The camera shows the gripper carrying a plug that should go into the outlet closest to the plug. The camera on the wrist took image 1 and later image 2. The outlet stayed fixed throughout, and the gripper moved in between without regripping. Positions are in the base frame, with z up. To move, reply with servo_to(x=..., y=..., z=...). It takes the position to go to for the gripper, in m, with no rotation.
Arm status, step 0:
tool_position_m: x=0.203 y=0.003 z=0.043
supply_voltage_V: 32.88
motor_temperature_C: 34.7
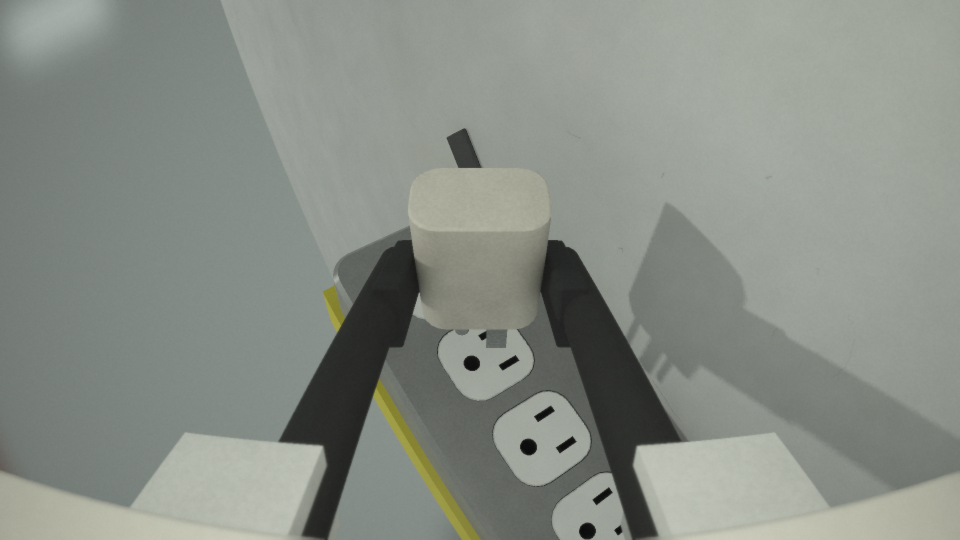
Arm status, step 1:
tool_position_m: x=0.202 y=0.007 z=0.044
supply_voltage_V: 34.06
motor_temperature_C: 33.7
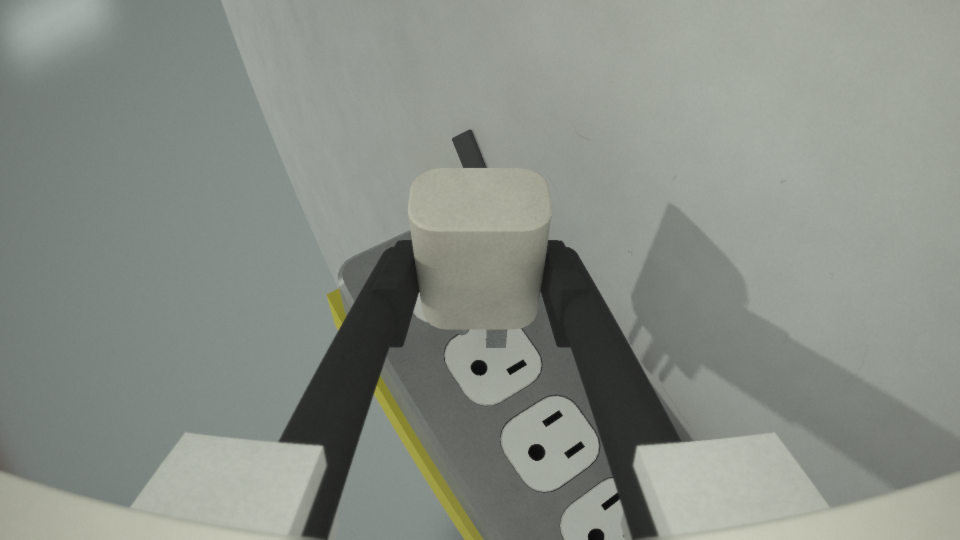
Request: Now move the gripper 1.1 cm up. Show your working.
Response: Now at x=0.202 y=0.007 z=0.044
Move by x=0.000 y=0.000 z=0.011
x: 0.202 + 0.000 = 0.202
y: 0.007 + 0.000 = 0.007
z: 0.044 + 0.011 = 0.055
=> servo_to(x=0.202, y=0.007, z=0.055)
